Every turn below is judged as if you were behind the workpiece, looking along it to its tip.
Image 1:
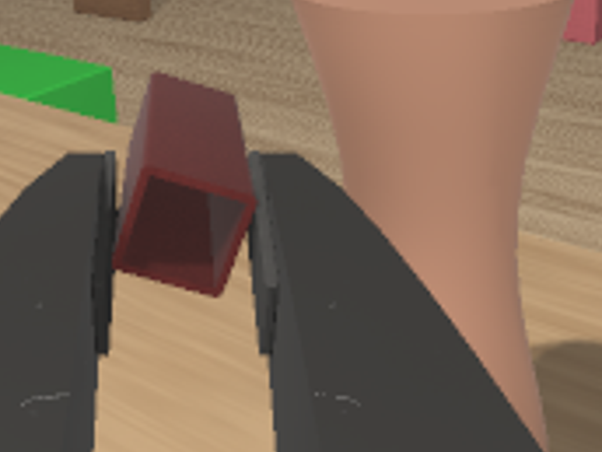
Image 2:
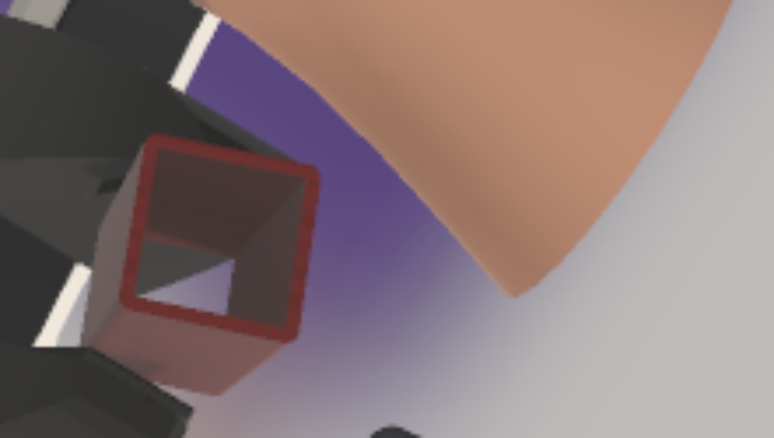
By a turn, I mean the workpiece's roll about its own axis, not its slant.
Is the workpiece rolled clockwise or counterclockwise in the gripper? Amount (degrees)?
clockwise, 17°
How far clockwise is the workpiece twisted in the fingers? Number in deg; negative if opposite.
17
